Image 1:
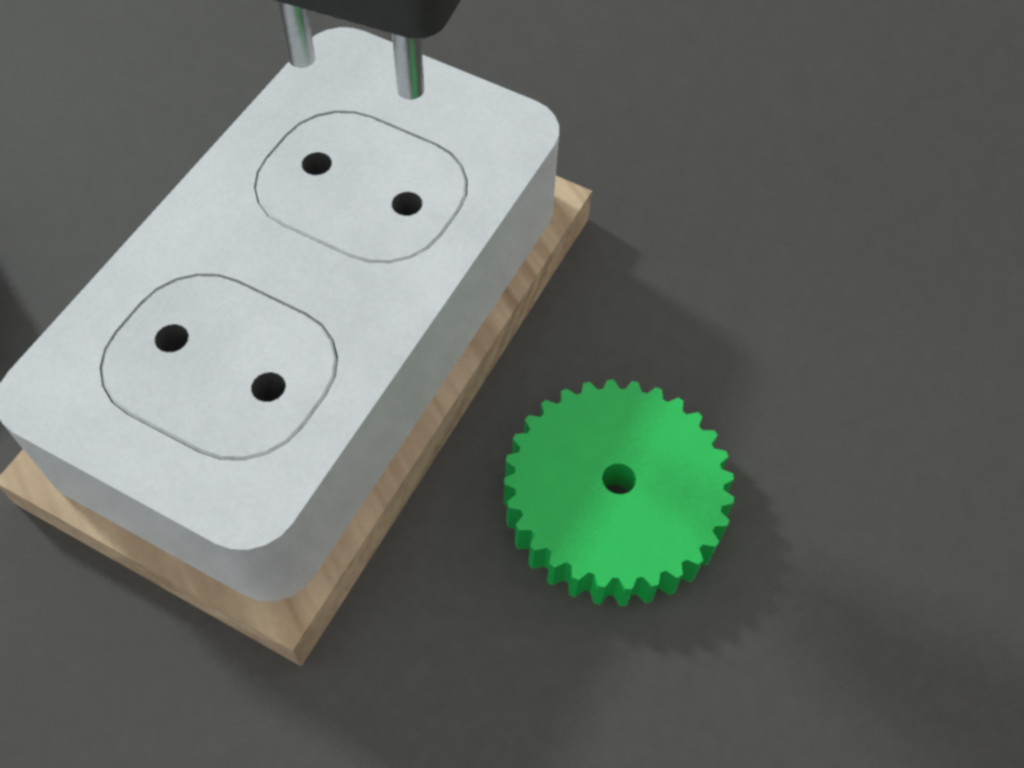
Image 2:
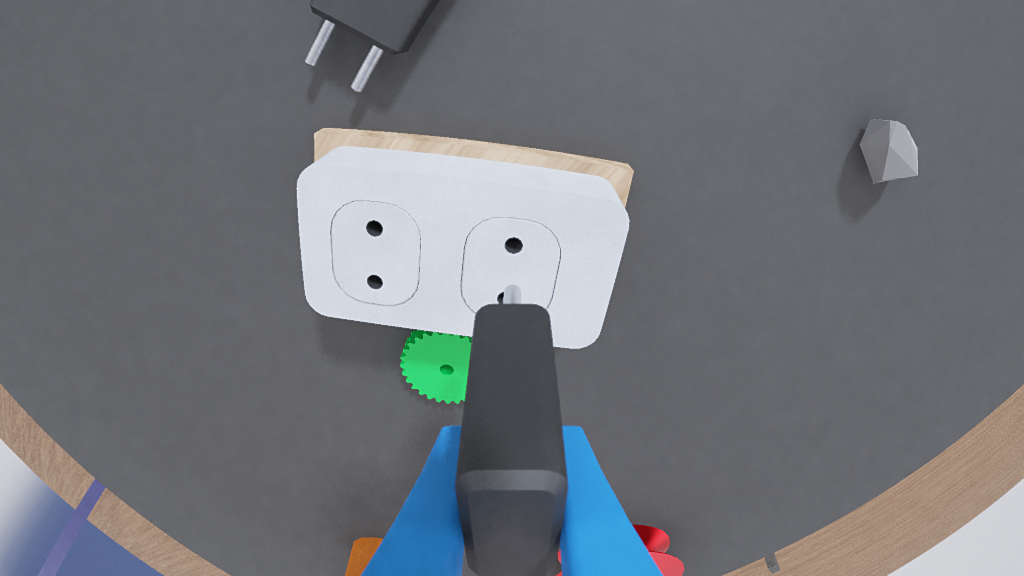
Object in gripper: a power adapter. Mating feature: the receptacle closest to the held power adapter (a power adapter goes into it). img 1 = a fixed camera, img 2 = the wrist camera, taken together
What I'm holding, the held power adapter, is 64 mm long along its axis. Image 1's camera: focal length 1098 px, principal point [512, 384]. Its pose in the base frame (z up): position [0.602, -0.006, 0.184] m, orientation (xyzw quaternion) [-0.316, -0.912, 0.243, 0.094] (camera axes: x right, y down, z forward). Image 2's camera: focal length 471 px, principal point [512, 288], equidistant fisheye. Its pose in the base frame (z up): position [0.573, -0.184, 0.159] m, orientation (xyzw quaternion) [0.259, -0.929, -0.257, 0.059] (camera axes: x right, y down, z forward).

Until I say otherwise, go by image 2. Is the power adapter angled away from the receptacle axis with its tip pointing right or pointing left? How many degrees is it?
left, 1 degree

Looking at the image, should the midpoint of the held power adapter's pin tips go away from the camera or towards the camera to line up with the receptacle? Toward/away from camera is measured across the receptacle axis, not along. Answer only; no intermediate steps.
towards

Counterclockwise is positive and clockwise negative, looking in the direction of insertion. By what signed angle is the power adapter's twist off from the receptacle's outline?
+8°

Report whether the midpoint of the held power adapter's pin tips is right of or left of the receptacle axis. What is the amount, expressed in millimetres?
right, 1.6 mm

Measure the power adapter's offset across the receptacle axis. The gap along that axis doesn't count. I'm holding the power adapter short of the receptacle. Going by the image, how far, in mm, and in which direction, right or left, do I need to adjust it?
1.6 mm, left
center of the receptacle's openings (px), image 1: [361, 183]
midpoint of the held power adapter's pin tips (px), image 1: [356, 76]
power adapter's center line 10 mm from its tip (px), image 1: [349, 26]
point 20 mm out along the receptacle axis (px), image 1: [349, 102]
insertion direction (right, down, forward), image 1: [-0.02, 0.50, 0.86]
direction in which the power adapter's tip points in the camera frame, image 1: [-0.02, 0.52, 0.85]
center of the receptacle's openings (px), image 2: [509, 273]
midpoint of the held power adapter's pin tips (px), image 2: [512, 321]
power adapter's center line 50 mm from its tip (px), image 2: [511, 475]
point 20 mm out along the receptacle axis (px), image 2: [507, 308]
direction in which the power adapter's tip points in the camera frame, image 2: [0.00, -0.50, 0.86]
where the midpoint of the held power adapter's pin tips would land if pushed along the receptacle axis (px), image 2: [514, 276]
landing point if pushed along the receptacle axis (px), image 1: [370, 179]
